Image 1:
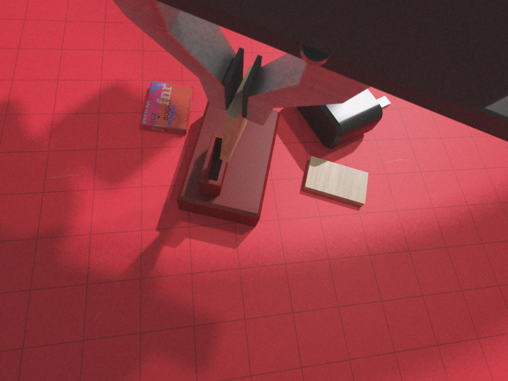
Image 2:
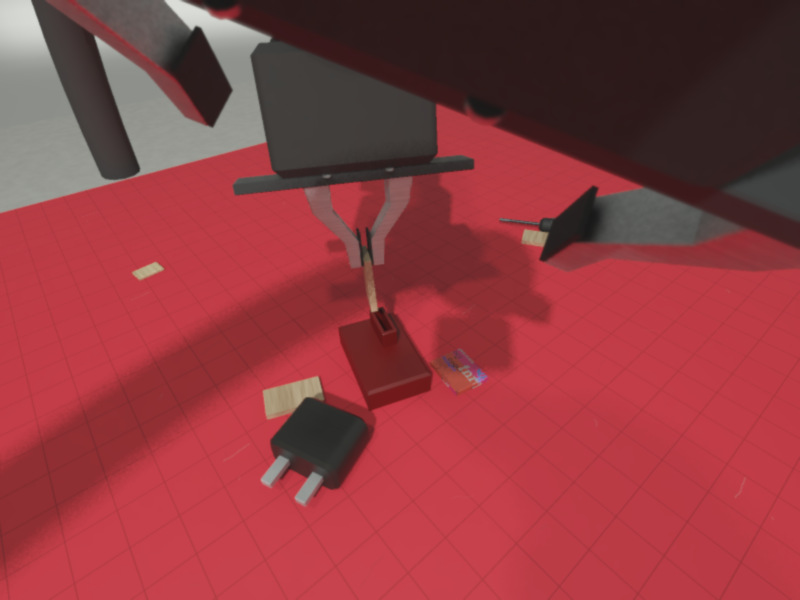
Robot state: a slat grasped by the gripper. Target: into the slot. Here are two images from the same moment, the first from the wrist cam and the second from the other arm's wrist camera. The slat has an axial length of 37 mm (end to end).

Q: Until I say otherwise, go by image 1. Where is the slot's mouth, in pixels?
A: [216, 158]
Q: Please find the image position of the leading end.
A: [233, 140]
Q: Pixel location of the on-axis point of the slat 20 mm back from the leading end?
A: [238, 117]
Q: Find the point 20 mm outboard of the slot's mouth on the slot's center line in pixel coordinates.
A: [218, 136]
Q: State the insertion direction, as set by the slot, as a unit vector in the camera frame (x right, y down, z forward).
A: [-0.14, 0.38, 0.91]
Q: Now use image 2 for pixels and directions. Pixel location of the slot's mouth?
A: [382, 319]
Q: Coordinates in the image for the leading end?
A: [372, 302]
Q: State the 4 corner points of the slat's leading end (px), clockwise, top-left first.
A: [366, 294], [372, 293], [377, 310], [371, 312]
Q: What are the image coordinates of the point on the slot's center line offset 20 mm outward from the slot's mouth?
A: [381, 296]
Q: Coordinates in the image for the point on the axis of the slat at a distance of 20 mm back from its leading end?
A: [368, 276]
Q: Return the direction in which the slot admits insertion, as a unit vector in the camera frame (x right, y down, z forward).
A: [0.02, 0.78, 0.63]
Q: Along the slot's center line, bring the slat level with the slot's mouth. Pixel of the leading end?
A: [373, 323]
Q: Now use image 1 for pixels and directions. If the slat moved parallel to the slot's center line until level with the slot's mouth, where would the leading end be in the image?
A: [230, 160]
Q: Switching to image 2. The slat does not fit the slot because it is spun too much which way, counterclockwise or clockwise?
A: clockwise
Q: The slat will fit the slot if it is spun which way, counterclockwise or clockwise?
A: counterclockwise
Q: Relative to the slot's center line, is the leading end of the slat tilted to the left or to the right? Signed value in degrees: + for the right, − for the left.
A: 3
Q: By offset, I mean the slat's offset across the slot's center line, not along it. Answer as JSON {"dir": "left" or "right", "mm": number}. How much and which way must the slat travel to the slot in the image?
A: {"dir": "right", "mm": 6.2}
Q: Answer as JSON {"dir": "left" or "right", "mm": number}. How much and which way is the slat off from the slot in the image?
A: {"dir": "left", "mm": 6.2}
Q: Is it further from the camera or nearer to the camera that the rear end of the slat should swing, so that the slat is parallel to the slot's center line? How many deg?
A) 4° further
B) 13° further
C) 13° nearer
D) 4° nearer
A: D
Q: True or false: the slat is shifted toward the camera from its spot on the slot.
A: True
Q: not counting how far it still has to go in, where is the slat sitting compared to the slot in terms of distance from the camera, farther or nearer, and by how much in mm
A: nearer, 2.8 mm
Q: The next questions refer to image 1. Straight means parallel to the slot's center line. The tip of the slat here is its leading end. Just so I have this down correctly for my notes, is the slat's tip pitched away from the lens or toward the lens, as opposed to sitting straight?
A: Away
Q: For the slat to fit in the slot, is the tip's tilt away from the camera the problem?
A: Yes
